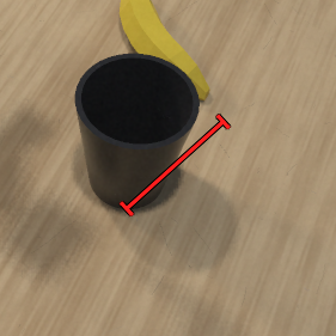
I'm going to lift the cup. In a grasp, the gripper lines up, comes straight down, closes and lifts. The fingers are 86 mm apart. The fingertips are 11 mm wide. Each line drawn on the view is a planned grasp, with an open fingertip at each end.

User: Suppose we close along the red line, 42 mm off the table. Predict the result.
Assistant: It slips out as the fingers close.
